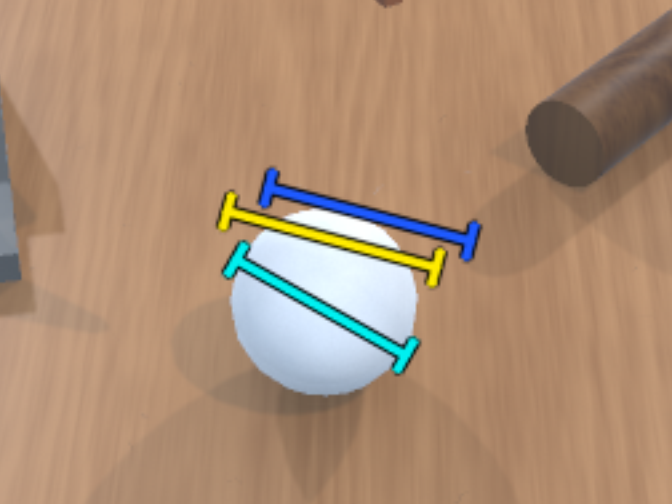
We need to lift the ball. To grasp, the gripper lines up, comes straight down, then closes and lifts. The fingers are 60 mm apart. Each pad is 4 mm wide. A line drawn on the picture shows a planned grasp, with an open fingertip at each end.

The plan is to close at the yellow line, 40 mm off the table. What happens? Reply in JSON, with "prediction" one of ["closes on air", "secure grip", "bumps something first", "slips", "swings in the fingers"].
{"prediction": "slips"}
